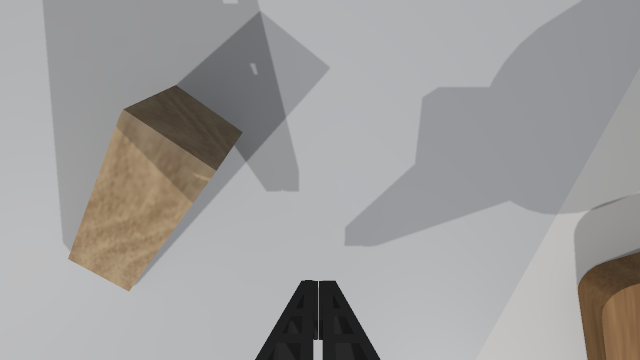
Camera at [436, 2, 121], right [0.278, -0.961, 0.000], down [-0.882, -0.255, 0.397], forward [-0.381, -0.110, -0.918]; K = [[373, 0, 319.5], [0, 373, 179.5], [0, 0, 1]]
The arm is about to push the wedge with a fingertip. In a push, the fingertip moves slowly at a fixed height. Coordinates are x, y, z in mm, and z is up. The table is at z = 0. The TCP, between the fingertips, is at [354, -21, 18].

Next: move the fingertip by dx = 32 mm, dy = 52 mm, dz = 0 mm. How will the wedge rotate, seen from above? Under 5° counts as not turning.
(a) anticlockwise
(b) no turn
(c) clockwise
a

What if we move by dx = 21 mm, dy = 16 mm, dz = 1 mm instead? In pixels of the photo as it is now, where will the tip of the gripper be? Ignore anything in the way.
[288, 229]

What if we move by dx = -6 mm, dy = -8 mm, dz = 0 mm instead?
[334, 308]
